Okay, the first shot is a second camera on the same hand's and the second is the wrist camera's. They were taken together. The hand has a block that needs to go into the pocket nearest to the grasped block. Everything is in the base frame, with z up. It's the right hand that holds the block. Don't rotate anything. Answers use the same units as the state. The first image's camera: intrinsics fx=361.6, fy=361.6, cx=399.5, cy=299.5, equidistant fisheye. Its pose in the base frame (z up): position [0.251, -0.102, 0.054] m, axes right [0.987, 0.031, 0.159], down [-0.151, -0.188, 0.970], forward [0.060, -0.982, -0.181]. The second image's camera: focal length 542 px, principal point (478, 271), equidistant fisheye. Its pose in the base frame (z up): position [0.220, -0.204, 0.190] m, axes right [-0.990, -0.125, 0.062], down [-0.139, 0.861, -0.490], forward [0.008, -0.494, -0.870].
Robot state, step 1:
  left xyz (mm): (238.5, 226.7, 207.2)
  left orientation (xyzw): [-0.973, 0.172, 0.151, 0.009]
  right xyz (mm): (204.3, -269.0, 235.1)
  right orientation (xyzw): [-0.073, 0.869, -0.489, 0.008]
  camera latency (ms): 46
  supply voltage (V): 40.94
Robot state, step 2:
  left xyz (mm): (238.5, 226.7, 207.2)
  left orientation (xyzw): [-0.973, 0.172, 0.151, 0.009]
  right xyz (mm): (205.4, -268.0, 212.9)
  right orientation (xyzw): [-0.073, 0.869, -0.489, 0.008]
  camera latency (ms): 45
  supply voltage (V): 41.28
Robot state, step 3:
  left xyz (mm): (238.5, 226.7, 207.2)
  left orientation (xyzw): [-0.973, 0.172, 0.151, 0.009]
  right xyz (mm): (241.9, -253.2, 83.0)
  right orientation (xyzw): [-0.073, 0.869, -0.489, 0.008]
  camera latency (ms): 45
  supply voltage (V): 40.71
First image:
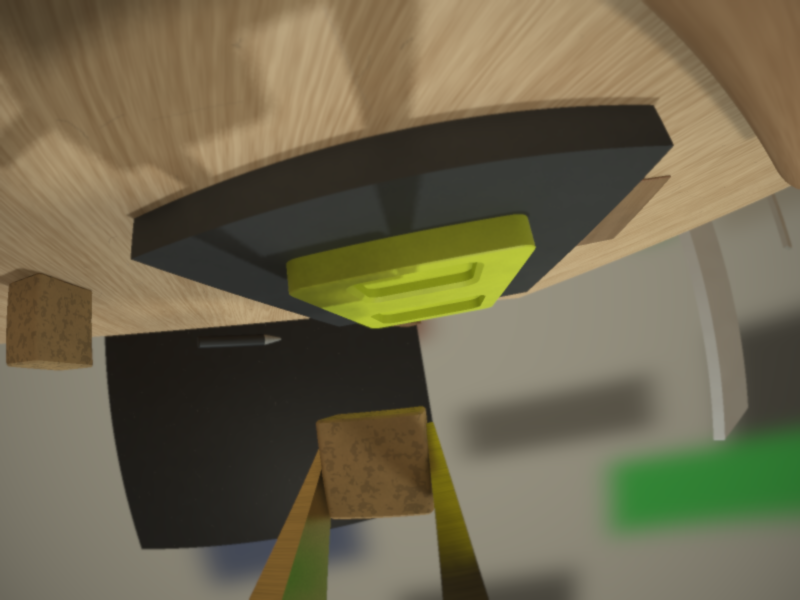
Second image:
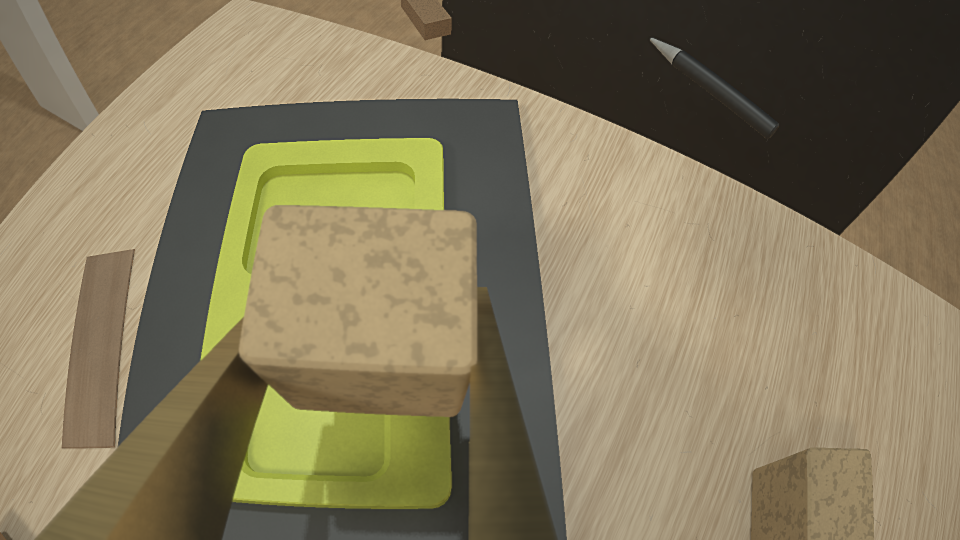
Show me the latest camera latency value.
45 ms

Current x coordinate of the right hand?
241.9

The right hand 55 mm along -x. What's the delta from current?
(-55.0, 0.0, 0.0)
